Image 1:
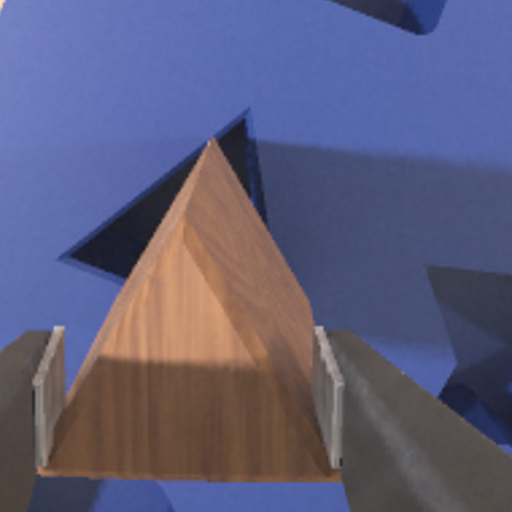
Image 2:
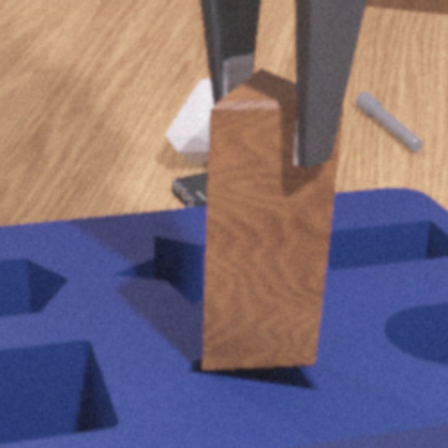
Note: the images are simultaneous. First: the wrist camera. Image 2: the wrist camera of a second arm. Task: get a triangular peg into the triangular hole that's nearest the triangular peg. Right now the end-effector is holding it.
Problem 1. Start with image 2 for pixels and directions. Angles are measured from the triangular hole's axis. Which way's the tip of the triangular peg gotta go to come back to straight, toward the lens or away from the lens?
Toward
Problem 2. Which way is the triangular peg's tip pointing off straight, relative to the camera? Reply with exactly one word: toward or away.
away
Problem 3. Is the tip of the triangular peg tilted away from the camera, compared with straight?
Yes
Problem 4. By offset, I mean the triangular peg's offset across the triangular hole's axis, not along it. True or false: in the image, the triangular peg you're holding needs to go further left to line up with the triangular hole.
False
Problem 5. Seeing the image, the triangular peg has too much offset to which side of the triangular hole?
The left
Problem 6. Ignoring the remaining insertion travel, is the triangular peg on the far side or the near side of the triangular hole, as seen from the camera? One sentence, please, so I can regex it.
It is on the far side.
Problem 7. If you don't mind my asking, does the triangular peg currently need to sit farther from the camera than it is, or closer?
closer
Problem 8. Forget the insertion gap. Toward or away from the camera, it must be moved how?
Toward the camera
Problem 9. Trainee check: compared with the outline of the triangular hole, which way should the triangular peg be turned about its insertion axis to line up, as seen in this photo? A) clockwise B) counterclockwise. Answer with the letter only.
A
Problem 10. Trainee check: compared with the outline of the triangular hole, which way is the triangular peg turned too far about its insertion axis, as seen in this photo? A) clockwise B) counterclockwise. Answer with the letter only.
B
